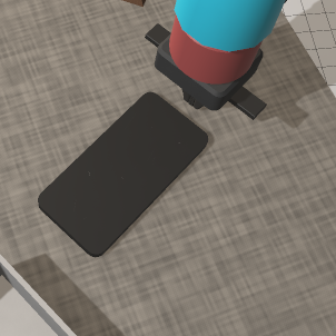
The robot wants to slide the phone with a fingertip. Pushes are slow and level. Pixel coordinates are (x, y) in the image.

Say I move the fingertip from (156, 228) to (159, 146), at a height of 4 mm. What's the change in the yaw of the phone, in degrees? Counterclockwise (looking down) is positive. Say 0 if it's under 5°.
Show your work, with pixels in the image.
In the image, it goes mostly up.
The center of mass is at (124, 170).
The push's line passes right of the center of mass.
Pushing up, right of the center of mass, turns it counterclockwise.
Answer: 22
